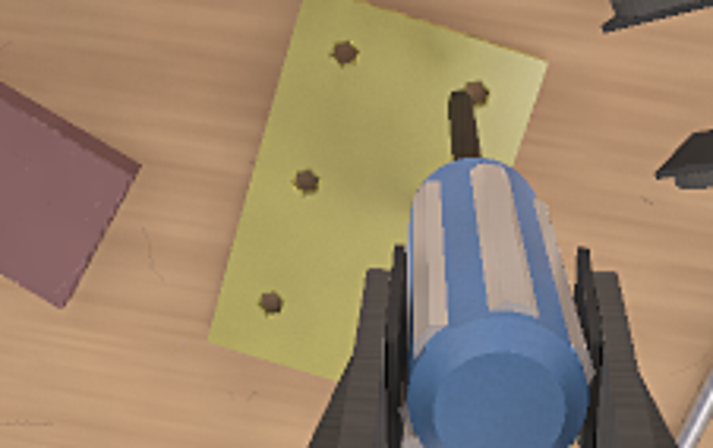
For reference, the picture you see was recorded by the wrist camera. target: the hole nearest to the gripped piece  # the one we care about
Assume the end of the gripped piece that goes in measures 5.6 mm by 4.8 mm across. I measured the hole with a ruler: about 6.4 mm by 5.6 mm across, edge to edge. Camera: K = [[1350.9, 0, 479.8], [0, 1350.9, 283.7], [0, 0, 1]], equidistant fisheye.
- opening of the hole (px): (475, 95)
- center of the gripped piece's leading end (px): (459, 100)
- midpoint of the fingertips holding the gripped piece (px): (490, 308)
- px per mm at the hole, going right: 4.2
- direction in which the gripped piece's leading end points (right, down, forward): [-0.04, -0.37, 0.93]
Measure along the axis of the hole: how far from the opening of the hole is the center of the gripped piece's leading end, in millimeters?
Can't tell exactly from nearly end-on: about 8 to 41 mm. A side view would settle it.
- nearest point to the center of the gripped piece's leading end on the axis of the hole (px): (475, 119)
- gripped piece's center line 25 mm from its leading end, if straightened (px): (457, 128)
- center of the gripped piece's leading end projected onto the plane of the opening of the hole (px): (461, 77)
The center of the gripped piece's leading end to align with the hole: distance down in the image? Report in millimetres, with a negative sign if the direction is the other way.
4.4
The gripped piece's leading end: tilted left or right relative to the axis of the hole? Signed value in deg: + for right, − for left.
-3
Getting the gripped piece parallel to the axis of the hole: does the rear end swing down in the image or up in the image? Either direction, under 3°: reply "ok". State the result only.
ok
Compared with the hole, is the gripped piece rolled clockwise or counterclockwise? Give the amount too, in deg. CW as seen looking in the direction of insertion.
Unclear from this view: somewhere between 27° clockwise and 6° counterclockwise. I'd look again from closer, or from another side.
